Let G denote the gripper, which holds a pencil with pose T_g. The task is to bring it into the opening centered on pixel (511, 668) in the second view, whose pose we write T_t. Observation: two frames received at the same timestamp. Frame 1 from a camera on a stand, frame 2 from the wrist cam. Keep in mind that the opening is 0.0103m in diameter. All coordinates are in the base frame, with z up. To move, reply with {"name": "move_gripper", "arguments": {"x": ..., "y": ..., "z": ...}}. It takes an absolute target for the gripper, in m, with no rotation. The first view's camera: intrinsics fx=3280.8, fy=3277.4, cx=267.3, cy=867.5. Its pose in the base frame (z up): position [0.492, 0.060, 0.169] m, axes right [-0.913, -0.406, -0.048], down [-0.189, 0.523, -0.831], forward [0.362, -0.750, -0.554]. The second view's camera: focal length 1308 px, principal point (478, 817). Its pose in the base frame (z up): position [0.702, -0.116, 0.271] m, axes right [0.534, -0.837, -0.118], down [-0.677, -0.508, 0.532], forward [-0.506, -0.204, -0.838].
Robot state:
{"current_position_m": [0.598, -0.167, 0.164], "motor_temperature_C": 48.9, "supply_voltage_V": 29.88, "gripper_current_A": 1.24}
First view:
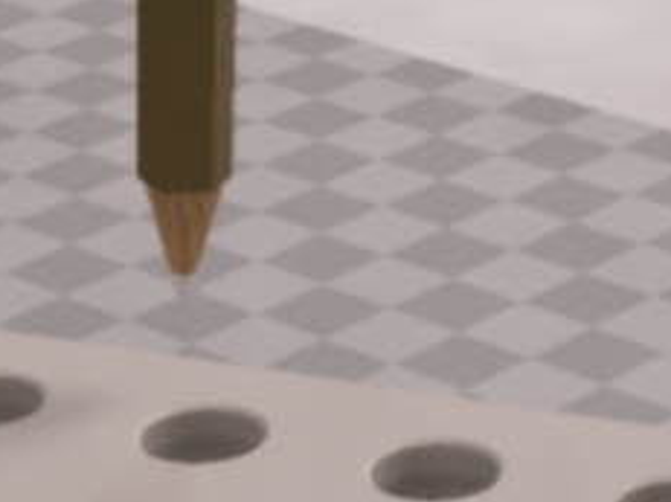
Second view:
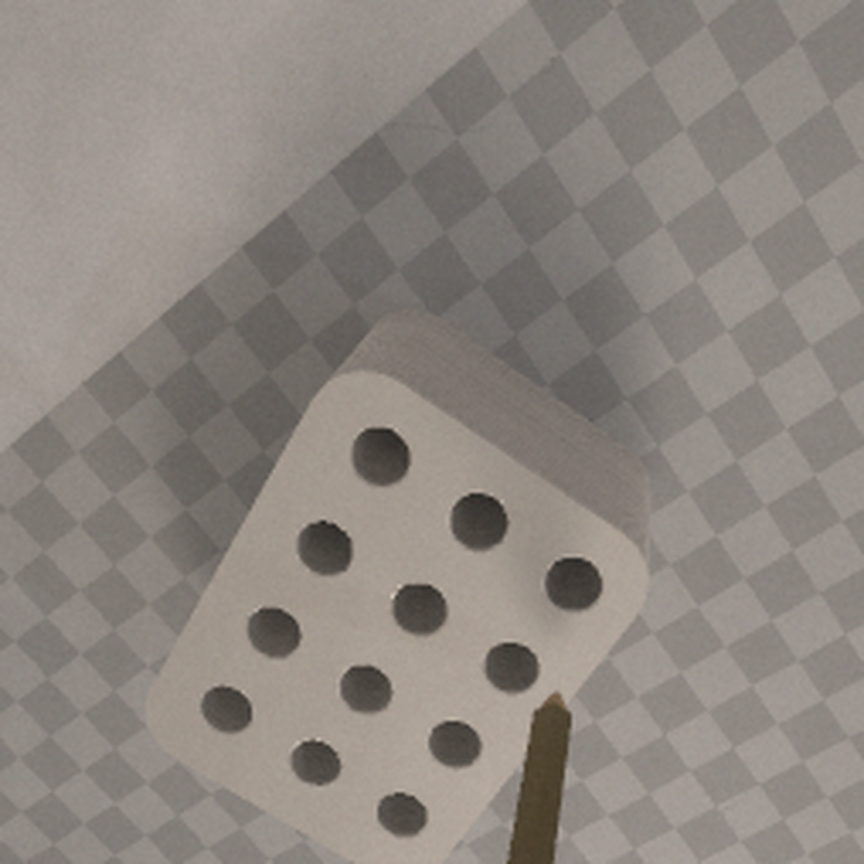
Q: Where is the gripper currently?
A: [0.598, -0.167, 0.164]
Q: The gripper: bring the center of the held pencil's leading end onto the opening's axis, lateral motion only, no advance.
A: {"name": "move_gripper", "arguments": {"x": 0.593, "y": -0.159, "z": 0.164}}
